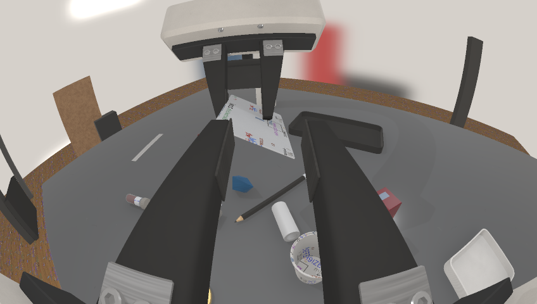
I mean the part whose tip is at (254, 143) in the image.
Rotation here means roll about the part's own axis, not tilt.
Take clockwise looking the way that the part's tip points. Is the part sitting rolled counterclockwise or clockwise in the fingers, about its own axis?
counterclockwise
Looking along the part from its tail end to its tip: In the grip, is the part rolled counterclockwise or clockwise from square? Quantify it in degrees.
counterclockwise, 28°
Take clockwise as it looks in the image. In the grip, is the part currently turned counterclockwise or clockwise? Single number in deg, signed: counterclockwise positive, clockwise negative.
-28
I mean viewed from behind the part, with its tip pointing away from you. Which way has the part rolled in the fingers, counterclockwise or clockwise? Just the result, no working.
counterclockwise
